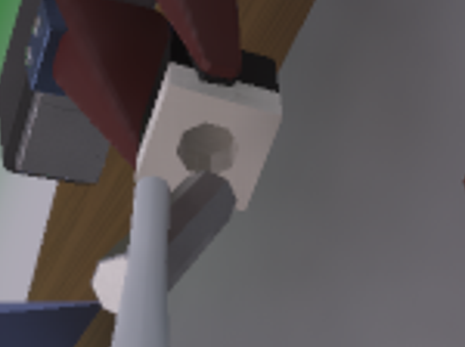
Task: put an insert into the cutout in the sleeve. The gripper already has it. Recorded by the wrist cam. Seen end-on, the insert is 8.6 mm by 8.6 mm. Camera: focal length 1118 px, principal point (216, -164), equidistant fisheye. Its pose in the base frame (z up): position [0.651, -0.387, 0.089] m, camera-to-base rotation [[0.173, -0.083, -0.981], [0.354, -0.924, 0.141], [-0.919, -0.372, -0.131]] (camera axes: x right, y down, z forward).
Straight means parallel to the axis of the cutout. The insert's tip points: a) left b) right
b

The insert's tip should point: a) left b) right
a

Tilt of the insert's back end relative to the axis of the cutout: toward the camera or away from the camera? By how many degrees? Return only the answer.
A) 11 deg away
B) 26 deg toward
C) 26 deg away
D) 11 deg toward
D

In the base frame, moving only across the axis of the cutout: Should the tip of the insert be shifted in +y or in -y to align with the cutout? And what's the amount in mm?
-y, 1 mm

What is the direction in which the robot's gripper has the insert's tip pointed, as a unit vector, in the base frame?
[-0.88, 0.27, -0.39]

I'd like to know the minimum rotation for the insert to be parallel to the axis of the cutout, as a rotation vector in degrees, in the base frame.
[7, 20, -3]

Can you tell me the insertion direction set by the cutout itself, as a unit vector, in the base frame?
[-0.94, 0.35, -0.03]

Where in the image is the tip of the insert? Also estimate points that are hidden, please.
(208, 197)

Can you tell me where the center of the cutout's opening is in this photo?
(207, 150)

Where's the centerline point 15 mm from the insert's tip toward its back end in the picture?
(176, 232)

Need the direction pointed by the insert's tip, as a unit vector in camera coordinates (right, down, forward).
[0.30, -0.03, 0.95]

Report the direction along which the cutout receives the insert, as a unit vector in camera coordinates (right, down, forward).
[-0.01, -0.23, 0.97]

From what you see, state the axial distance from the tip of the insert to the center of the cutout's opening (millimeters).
18 mm

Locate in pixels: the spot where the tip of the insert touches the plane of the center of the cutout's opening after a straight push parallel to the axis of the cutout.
(208, 141)
